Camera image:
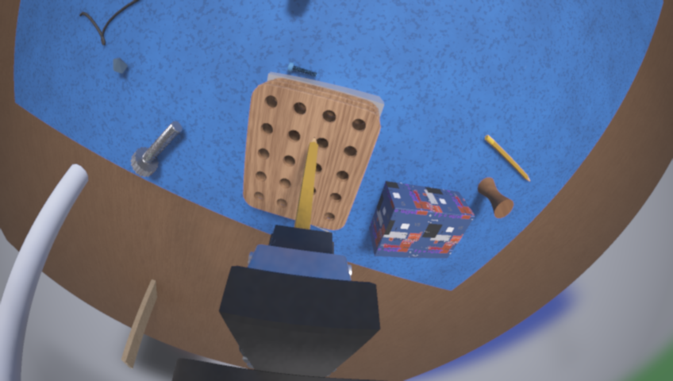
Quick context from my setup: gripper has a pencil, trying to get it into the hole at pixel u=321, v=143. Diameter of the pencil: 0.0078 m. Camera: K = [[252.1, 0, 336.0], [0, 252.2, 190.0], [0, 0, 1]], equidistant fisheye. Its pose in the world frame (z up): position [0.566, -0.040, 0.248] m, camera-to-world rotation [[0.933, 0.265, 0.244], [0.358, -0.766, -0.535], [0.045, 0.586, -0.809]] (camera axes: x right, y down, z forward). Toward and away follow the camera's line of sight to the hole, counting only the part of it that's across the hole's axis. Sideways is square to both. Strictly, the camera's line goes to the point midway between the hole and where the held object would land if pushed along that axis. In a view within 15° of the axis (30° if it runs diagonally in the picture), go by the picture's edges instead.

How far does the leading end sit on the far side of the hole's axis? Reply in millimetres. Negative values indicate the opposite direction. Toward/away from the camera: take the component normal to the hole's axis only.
-6.4

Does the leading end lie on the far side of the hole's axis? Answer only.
no

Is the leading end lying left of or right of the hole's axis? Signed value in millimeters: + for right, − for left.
-8.1

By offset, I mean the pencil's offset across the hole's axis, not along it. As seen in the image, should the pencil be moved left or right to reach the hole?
Right

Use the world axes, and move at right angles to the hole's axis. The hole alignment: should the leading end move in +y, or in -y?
-y

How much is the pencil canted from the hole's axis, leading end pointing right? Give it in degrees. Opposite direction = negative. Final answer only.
-7

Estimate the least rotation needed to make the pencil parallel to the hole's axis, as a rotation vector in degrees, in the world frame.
[2, -8, 0]

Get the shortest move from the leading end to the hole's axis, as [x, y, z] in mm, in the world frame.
[7.5, -7.0, 1.1]

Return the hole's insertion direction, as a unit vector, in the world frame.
[0.17, 0.02, -0.99]
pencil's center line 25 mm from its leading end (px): (312, 149)
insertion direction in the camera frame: [0.12, -0.55, 0.83]
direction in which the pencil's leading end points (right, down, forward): [-0.02, -0.56, 0.83]
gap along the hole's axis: 8.4 mm
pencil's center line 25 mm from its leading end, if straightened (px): (308, 149)
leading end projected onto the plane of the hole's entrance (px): (316, 133)
